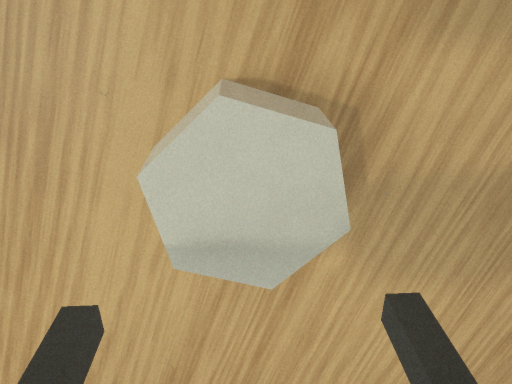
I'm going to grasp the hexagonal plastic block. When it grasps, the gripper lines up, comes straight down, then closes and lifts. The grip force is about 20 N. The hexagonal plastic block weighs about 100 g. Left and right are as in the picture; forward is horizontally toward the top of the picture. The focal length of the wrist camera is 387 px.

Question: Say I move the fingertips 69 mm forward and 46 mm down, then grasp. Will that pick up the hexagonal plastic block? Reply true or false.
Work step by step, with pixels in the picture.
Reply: Open fingertips: (110, 48) and (364, 44)
Their height above the table: 14 mm
Way in: clear.
Between the pads: nothing. They close 7 mm to the side of it.
Answer: false
